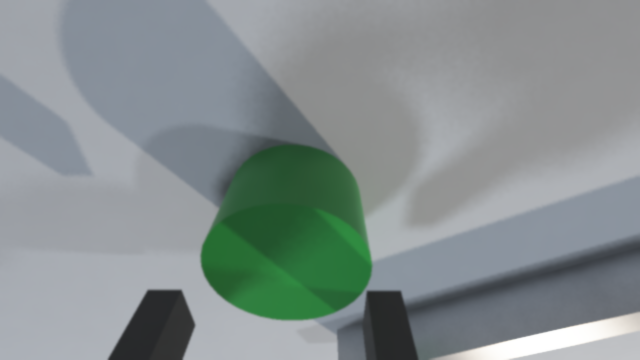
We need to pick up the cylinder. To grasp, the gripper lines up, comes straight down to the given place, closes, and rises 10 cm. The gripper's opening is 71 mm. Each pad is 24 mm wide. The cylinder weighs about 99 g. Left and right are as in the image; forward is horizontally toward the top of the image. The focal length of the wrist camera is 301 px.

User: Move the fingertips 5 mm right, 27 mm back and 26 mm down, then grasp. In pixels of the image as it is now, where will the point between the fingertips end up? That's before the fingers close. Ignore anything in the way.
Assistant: (297, 295)

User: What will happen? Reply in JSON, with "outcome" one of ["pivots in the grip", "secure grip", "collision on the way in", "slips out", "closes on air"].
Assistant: {"outcome": "closes on air"}
